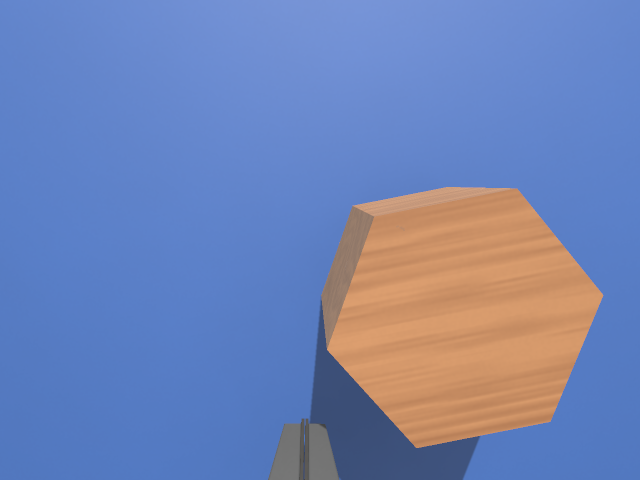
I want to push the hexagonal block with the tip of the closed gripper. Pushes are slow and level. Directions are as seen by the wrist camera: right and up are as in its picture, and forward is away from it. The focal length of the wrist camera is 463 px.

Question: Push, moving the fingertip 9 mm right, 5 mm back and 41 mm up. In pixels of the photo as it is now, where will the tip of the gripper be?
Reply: (341, 279)

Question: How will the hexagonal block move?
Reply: It slides, and turns clockwise by about 30° (seen from above).

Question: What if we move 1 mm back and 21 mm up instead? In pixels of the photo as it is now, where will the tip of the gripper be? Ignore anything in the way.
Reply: (304, 359)
